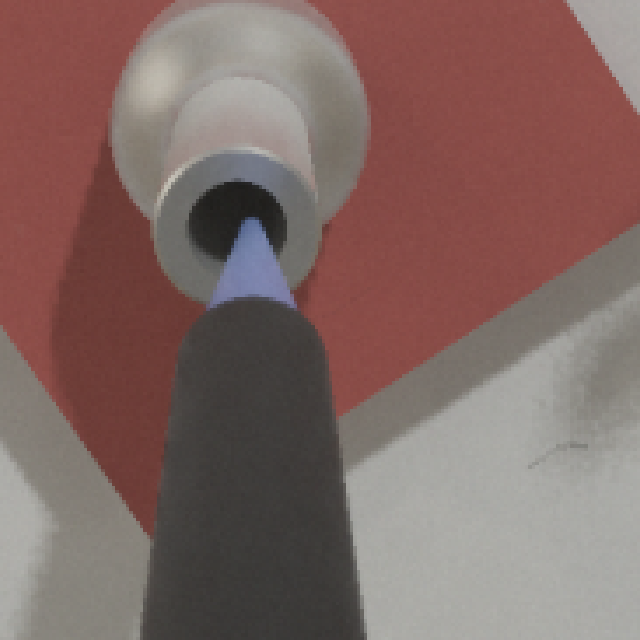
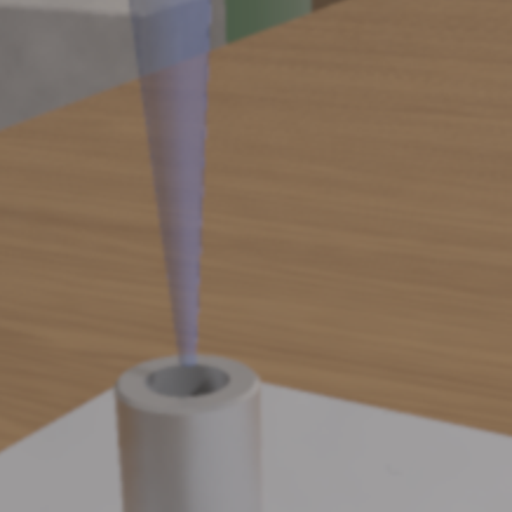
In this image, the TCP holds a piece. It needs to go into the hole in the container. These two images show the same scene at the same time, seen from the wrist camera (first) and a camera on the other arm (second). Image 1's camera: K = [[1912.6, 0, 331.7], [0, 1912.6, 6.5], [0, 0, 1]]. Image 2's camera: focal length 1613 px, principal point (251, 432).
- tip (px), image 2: (187, 363)
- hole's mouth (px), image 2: (186, 380)
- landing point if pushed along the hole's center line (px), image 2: (188, 386)
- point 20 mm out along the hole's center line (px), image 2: (175, 156)
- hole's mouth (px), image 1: (237, 230)
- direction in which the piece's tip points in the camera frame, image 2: [0.03, 0.91, 0.41]
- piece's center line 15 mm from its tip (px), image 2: (179, 194)
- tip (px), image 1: (251, 227)
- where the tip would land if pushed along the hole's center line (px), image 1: (251, 221)
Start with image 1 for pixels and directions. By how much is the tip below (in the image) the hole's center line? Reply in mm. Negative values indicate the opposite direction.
-0.7
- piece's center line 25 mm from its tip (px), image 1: (252, 316)
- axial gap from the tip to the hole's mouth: 2.1 mm
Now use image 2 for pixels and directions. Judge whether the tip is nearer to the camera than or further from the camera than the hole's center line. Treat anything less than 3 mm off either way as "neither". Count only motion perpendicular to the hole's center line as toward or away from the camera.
neither
